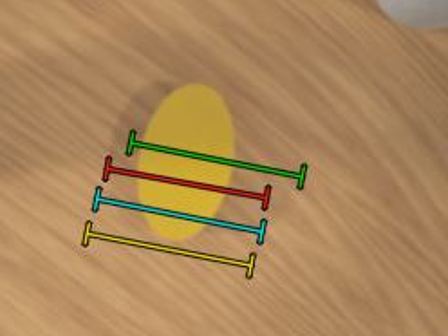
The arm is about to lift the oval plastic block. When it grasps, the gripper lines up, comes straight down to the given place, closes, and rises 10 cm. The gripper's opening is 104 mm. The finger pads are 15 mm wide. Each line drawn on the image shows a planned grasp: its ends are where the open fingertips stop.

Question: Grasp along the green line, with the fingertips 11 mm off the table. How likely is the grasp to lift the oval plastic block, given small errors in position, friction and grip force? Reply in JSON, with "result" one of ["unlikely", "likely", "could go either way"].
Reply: {"result": "likely"}
